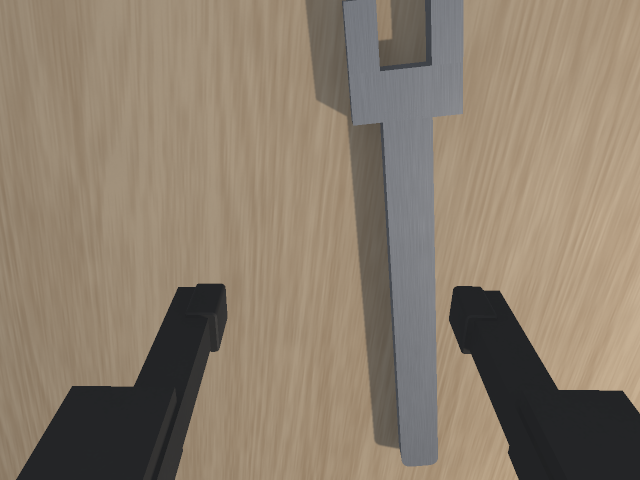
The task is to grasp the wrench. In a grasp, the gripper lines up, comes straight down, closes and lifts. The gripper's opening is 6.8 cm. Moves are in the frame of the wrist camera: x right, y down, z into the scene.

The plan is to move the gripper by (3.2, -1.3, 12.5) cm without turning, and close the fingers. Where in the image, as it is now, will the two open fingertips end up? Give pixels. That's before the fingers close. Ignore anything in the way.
(326, 249) and (453, 251)

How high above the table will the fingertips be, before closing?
0.7 cm

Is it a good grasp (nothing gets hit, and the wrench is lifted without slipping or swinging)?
Yes.

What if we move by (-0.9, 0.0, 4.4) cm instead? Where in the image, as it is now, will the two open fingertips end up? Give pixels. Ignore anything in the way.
(221, 288) and (398, 290)
